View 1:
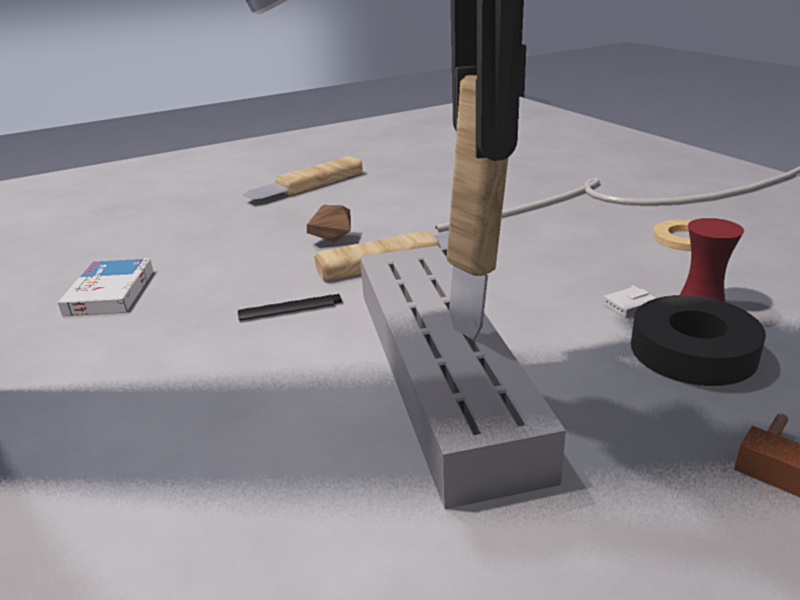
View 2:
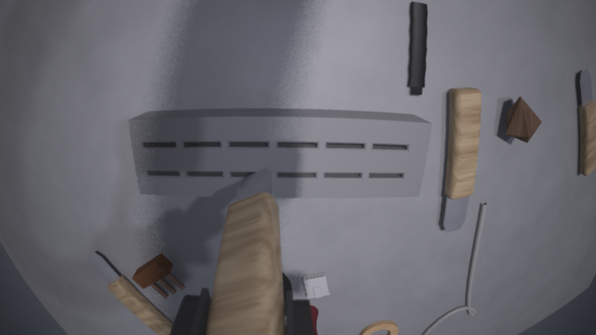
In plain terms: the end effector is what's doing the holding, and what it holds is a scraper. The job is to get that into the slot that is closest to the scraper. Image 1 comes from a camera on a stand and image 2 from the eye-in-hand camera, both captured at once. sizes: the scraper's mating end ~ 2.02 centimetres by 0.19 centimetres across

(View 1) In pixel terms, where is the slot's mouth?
[469, 338]
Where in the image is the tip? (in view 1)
[464, 333]
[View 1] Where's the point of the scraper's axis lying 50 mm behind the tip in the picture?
[474, 229]
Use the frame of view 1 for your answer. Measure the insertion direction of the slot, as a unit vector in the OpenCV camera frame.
[0.05, 0.87, 0.48]
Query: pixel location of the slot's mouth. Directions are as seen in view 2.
[249, 175]
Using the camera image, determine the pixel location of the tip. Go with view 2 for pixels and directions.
[256, 173]
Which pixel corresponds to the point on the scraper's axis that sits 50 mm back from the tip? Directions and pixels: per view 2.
[251, 232]
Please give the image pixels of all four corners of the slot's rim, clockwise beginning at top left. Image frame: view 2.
[230, 172], [268, 173], [268, 178], [230, 177]
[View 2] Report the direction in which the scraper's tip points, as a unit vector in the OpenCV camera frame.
[-0.09, -0.46, 0.88]
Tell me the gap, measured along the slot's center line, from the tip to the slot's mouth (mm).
0.2 mm
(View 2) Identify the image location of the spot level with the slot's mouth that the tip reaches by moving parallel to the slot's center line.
[256, 172]
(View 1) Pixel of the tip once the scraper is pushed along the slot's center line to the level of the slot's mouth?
[464, 334]
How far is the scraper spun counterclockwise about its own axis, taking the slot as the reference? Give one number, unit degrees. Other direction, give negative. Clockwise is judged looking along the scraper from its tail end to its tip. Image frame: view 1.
25
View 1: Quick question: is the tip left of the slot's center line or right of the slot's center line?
left
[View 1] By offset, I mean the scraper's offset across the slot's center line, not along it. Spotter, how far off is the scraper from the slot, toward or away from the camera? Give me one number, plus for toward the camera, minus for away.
-3.3 mm
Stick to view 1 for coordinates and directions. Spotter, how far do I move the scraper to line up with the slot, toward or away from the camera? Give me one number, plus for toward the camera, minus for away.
+3.3 mm
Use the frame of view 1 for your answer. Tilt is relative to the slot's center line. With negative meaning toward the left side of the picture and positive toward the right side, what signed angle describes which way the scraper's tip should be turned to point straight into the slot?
+5°
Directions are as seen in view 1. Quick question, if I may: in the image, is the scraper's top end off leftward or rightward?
It is off 5° rightward.
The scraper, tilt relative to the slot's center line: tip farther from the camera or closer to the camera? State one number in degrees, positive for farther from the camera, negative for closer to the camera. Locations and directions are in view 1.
-4
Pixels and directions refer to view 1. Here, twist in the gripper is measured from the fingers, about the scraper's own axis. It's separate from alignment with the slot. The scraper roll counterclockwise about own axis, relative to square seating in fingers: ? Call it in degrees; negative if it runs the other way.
25
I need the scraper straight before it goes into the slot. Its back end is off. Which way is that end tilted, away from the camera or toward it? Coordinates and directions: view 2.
Away from the camera.
